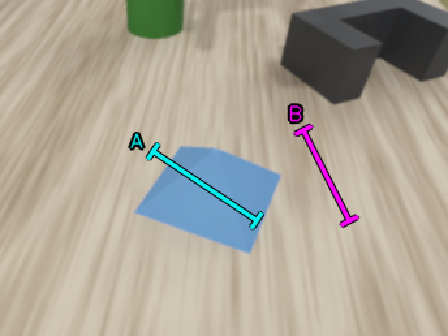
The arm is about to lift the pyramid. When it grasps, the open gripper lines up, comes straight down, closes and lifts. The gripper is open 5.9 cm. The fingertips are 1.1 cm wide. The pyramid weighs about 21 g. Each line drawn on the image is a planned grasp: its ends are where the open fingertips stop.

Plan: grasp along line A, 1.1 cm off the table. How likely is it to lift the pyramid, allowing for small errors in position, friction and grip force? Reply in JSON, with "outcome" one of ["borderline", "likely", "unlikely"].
{"outcome": "unlikely"}
